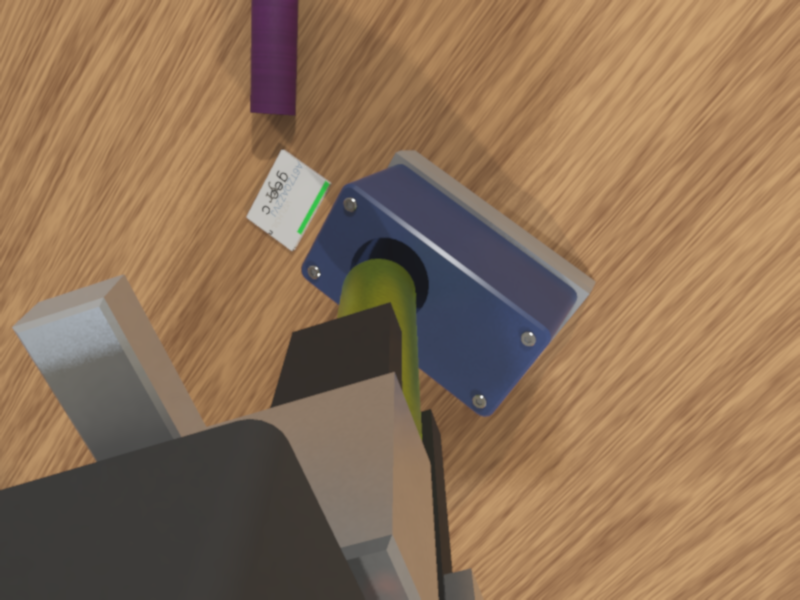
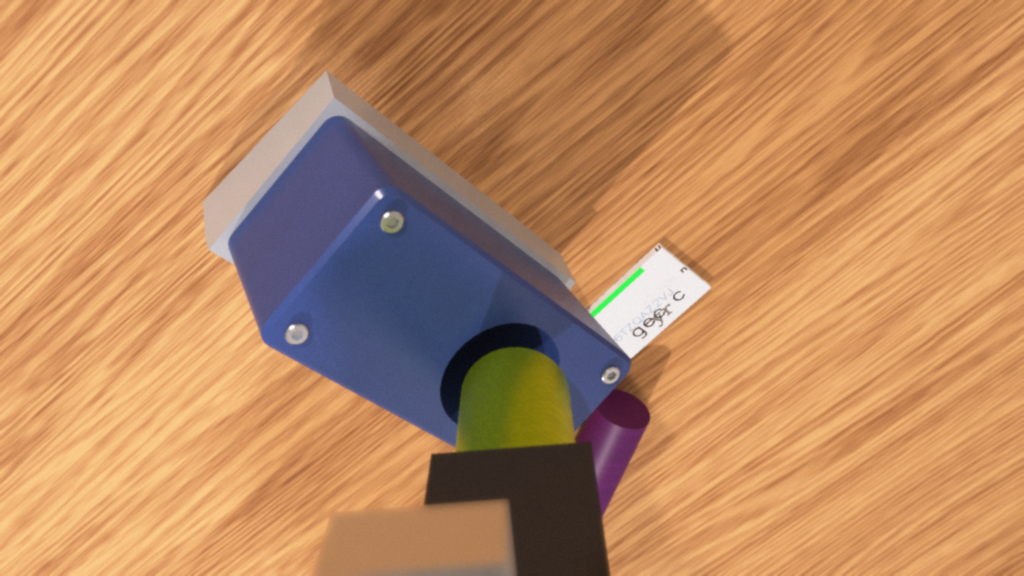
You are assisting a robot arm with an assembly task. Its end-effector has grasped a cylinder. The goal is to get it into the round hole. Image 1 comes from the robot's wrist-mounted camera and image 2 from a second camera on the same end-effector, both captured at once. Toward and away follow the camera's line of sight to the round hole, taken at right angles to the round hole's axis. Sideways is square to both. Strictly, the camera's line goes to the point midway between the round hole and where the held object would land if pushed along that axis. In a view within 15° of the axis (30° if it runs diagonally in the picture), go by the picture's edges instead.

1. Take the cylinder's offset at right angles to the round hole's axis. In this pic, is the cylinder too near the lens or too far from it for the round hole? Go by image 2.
Too near

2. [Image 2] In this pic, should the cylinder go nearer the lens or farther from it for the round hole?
Farther

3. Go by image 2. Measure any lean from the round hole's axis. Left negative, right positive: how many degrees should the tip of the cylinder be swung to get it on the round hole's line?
-15°

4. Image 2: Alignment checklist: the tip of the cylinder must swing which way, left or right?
left

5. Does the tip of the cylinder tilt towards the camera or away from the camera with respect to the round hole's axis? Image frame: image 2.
Away

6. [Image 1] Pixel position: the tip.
[378, 293]

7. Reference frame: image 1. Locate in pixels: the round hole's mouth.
[388, 279]

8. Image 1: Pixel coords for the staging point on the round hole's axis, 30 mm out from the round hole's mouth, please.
[341, 312]

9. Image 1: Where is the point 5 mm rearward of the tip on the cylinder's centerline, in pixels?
[378, 300]

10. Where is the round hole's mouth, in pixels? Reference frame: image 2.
[501, 378]

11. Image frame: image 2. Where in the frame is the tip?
[515, 396]

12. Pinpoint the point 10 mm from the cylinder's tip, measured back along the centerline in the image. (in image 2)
[515, 420]

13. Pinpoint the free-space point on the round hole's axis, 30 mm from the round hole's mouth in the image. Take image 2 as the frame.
[562, 467]

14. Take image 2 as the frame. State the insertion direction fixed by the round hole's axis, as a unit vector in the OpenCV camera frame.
[-0.38, -0.48, 0.79]

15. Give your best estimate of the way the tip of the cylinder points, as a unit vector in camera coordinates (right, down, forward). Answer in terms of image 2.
[0.01, -0.36, 0.93]

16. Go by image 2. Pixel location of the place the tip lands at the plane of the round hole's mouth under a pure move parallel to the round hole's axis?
[499, 373]

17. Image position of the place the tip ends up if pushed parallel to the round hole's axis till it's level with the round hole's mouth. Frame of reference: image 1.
[390, 284]
